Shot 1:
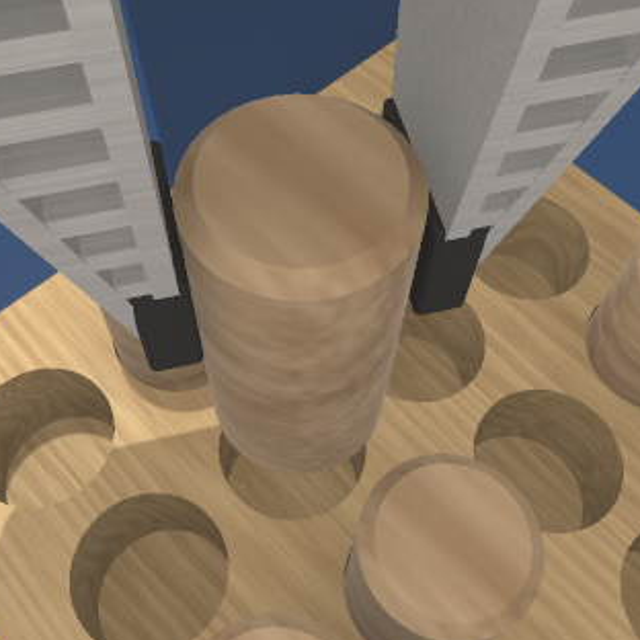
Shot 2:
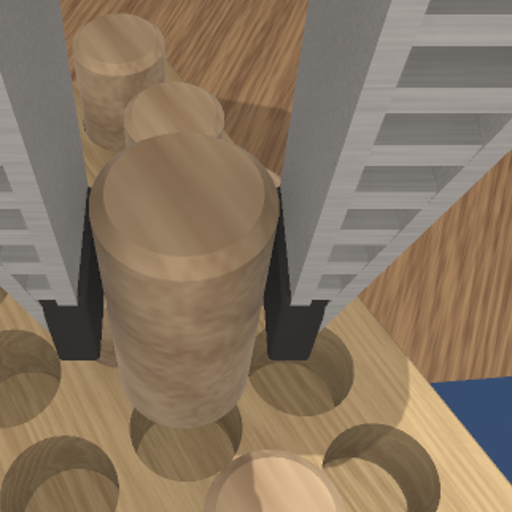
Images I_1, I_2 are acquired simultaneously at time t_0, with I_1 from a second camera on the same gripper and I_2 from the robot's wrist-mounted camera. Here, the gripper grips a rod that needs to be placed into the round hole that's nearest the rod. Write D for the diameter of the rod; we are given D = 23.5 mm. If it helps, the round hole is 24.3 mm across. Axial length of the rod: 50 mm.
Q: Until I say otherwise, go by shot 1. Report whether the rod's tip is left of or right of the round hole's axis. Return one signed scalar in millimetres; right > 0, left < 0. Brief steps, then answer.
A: Tip at (297, 396), round hole at (292, 446)
Gap along the axis ≈ 23.8 mm
Pushed straight in, it lands at (297, 453)
Its miss has a component of 4.7 px right
Scale that way ≈ 6.09 px/mm
Offset = 4.7 / 6.09 = 0.8 mm
Answer: 0.8
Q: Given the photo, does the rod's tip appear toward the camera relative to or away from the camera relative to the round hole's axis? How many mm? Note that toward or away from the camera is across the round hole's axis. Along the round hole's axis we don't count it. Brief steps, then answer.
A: Shot 1: tip at (297, 396), round hole at (292, 446)
Shot 2: tip at (183, 372), round hole at (186, 425)
Let g be the gap along the axis, d the offset away from shot 1's camera, and s the offset to the right in shot 1
s ≈ 0.8 mm
In shot 1 it looks 6.8 mm out along the axis: 0.34 g + 0.94 d - 0.01 s = 6.8
In shot 2 it looks 9.8 mm out along the axis: 0.36 g - 0.91 d + 0.21 s = 9.8
Solving: g = 23.5 mm, d = -1.3 mm
Answer: toward, 1.3 mm
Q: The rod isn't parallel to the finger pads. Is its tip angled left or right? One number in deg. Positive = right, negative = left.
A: 0
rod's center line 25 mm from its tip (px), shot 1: (299, 311)
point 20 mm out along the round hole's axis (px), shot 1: (292, 399)
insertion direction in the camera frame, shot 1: [0.00, 0.52, 0.86]
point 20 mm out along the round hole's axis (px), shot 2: (186, 387)
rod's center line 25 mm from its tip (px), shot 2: (183, 301)
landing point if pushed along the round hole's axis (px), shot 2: (183, 419)
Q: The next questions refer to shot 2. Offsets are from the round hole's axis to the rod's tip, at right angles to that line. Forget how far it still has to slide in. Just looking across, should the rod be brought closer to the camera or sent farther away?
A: closer
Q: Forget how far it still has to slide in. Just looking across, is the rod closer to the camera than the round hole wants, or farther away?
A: farther away
